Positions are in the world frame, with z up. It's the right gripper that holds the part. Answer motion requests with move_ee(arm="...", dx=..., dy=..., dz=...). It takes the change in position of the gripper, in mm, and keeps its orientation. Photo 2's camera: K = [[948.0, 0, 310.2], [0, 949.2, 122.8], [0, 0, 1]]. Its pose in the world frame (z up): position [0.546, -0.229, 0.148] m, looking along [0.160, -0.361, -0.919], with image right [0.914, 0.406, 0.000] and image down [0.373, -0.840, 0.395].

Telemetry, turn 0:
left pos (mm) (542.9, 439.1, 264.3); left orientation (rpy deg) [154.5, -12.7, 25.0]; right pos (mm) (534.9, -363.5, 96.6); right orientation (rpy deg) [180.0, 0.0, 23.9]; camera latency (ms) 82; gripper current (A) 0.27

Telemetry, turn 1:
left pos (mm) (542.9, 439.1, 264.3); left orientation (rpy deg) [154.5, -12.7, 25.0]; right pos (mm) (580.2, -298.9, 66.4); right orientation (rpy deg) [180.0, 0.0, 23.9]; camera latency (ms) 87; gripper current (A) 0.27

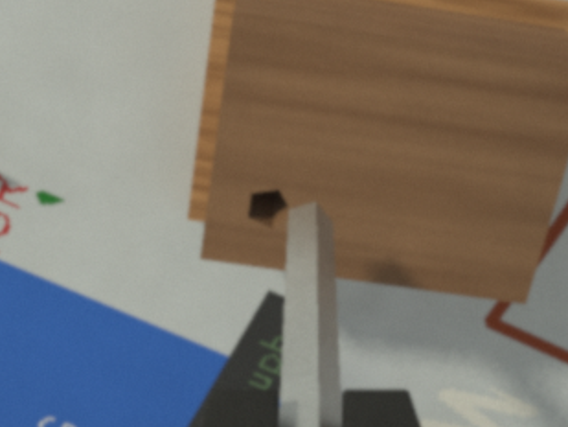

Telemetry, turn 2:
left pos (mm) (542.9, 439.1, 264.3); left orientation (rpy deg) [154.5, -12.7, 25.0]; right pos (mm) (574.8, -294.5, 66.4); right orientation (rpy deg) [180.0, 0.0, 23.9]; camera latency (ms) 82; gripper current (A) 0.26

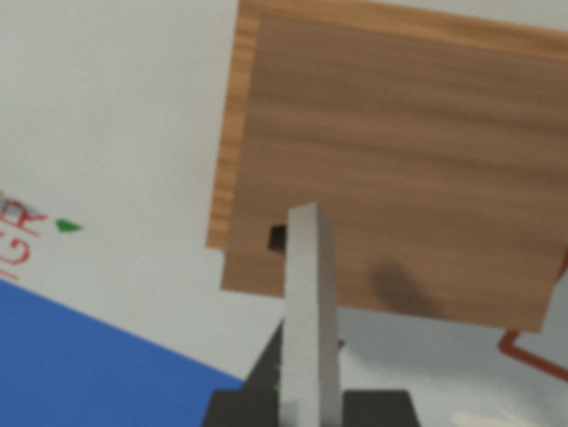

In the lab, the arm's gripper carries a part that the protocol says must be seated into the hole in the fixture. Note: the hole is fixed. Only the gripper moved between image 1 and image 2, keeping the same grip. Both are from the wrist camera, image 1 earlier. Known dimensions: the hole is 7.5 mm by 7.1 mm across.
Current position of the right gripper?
(574.8, -294.5, 66.4)
